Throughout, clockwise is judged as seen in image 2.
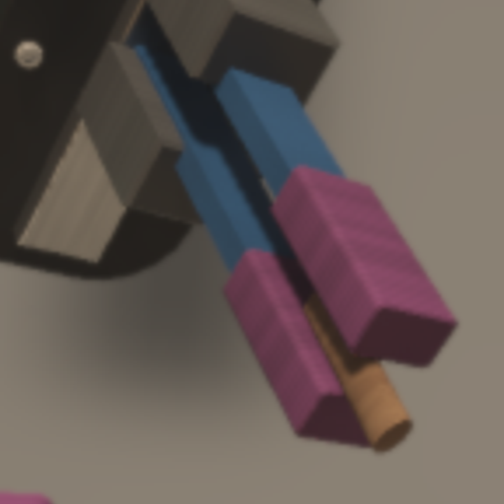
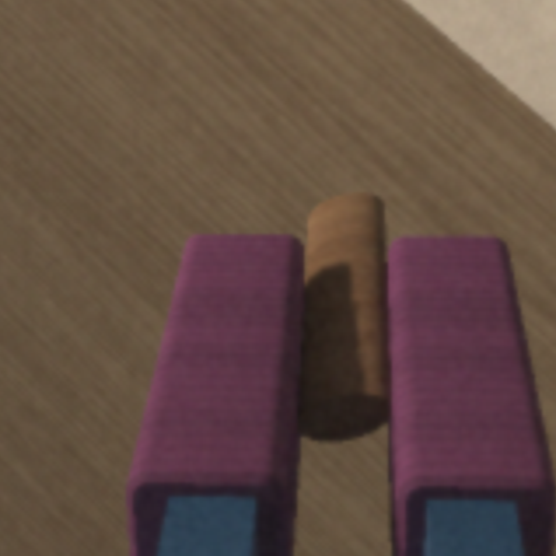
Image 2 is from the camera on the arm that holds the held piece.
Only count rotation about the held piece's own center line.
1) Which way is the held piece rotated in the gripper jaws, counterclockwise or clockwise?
Counterclockwise

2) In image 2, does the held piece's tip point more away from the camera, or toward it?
Away

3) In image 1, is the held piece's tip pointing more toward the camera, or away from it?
Toward
